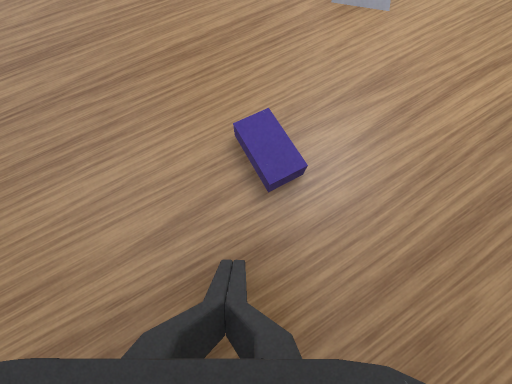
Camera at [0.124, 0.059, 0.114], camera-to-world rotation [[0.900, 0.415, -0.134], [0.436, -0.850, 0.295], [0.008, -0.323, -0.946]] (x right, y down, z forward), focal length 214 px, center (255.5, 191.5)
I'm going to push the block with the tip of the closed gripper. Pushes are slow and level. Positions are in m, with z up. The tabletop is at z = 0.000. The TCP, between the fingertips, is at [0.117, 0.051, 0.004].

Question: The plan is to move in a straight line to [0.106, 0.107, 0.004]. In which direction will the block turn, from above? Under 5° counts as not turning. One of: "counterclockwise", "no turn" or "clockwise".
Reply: counterclockwise

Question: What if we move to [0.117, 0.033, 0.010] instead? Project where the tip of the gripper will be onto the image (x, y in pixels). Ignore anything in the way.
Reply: [211, 316]

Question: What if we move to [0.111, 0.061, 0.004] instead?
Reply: [232, 249]
